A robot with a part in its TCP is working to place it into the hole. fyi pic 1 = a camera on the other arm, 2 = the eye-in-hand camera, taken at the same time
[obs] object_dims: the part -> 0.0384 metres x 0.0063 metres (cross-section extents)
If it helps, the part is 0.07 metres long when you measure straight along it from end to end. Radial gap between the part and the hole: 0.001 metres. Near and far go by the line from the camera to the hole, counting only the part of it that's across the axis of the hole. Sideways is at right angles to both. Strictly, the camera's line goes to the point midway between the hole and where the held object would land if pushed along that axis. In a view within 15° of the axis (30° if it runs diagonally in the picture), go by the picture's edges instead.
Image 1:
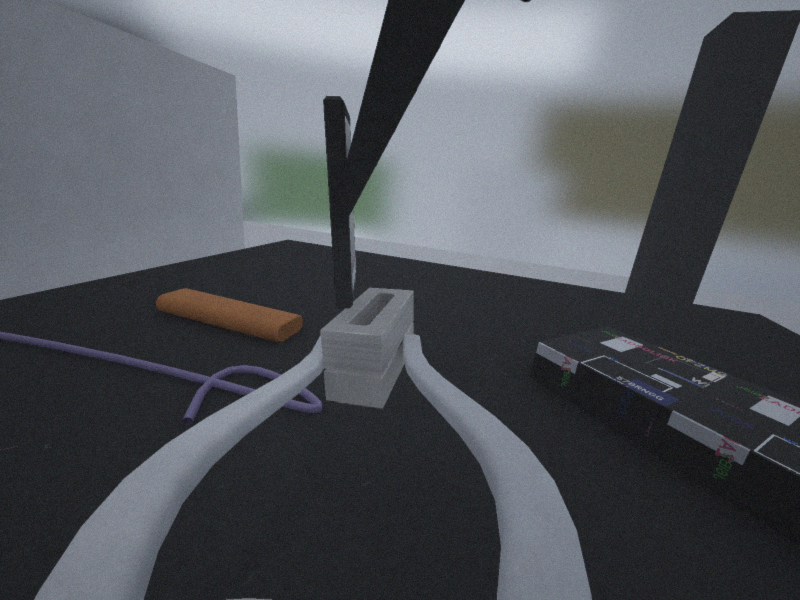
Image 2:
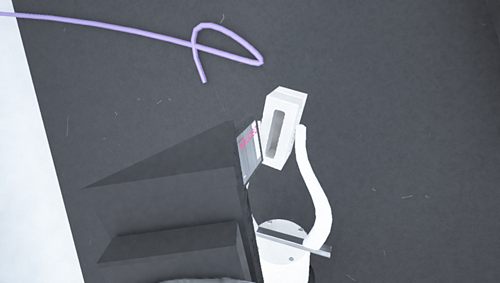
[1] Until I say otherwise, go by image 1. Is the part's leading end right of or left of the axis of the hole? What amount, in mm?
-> left, 11 mm
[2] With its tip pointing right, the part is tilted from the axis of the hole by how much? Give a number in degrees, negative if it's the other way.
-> 0
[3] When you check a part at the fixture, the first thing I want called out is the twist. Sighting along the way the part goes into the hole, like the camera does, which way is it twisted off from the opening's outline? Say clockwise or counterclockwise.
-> counterclockwise
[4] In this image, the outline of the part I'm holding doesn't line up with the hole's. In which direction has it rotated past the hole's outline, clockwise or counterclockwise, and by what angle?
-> Counterclockwise, 18°.
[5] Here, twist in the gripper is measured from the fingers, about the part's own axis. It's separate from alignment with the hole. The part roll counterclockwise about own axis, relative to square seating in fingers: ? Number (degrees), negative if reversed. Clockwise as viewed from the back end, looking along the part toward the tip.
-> 0
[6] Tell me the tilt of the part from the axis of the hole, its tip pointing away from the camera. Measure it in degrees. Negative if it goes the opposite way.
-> 2
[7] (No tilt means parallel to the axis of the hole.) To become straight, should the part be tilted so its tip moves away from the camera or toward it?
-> It should be tilted so its tip moves toward the camera.
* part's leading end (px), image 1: [347, 292]
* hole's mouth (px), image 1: [373, 306]
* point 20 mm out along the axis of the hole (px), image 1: [372, 260]
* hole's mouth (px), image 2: [273, 135]
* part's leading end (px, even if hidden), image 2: [256, 137]
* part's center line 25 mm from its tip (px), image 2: [242, 154]
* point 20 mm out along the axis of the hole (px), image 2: [264, 147]
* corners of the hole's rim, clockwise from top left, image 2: [274, 108], [285, 112], [273, 159], [263, 156]
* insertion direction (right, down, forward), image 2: [0.41, -0.42, 0.81]
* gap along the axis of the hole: 6 mm
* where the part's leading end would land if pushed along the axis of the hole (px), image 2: [260, 134]
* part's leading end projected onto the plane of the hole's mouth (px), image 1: [348, 306]
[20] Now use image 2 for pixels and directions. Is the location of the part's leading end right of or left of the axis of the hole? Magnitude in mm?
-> left, 9 mm
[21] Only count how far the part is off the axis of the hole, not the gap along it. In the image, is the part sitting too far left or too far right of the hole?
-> Left
